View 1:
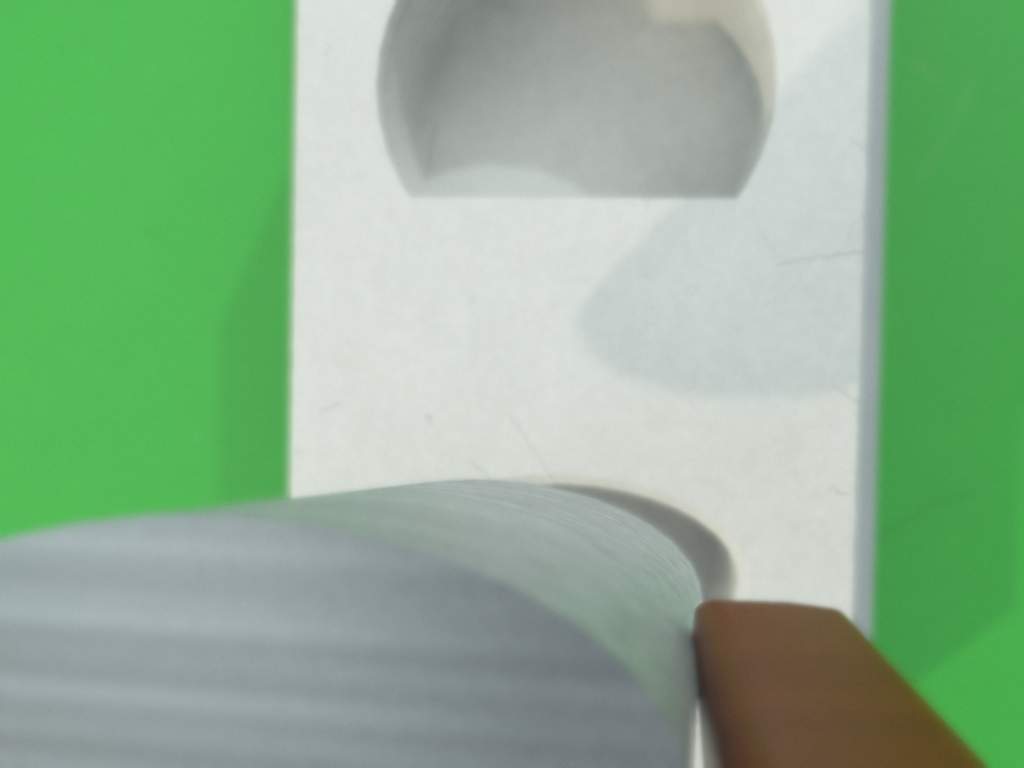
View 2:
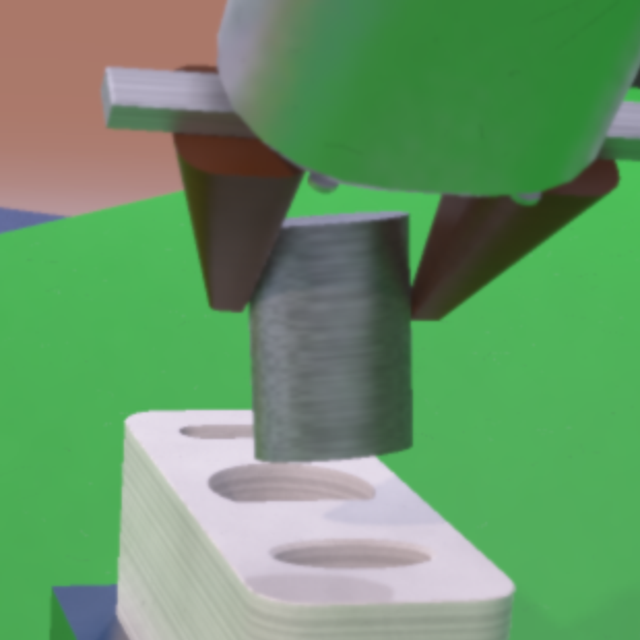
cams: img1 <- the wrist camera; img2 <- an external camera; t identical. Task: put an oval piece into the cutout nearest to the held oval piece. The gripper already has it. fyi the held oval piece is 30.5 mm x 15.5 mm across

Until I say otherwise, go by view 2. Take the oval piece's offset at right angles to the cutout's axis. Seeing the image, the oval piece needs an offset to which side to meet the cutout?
The right
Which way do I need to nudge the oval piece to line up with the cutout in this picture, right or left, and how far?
Right, 5 mm
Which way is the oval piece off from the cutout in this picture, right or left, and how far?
Left, 5 mm
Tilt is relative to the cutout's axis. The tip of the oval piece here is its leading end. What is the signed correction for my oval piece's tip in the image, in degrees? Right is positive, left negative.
-5.9°
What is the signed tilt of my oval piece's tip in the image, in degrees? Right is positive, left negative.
5.9°
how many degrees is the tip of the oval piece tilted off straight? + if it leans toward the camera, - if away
+3.1°
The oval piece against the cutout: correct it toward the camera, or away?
toward the camera
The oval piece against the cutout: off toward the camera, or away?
away
